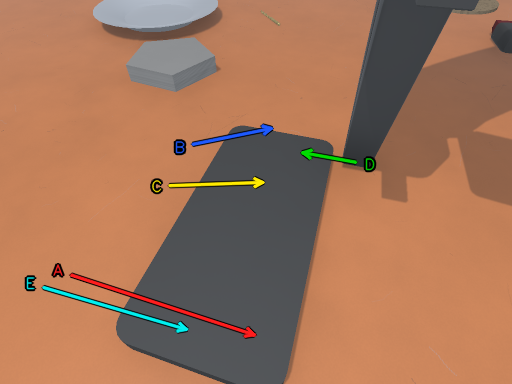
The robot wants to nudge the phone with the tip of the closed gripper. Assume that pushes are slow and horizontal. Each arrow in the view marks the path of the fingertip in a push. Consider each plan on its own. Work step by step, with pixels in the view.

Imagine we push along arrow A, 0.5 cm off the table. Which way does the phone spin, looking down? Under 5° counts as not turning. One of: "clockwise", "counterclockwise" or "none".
Center of mass: (249, 219)
Path: (71, 275) to (254, 334)
Looking along the push, its line passes 5.9 cm right of the center of mass.
Pushing on the right turns it counterclockwise.
Answer: counterclockwise

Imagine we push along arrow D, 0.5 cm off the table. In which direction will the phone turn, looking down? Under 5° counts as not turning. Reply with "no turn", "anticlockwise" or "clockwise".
Center of mass: (249, 219)
Path: (355, 162) to (303, 152)
Looking along the push, its line passes 6.7 cm right of the center of mass.
Pushing on the right turns it counterclockwise.
Answer: anticlockwise

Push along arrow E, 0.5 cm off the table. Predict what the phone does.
Center of mass: (249, 219)
Path: (43, 287) to (186, 329)
Looking along the push, its line passes 6.5 cm right of the center of mass.
Pushing on the right turns it counterclockwise.
Answer: It slides, and turns counterclockwise by about 20° (seen from above).
